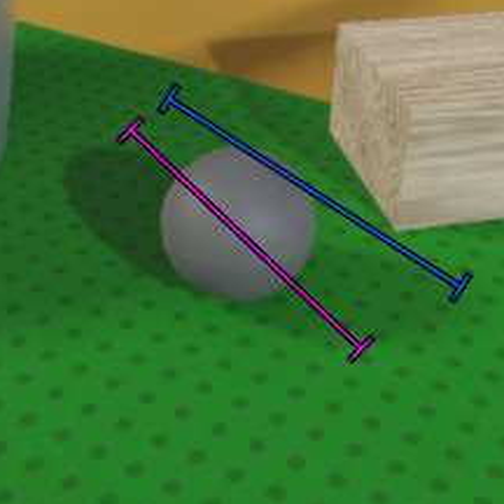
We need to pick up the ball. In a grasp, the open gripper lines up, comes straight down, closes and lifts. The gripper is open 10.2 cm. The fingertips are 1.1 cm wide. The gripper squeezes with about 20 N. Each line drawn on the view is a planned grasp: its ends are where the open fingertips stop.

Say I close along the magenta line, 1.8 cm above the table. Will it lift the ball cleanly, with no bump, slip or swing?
Yes
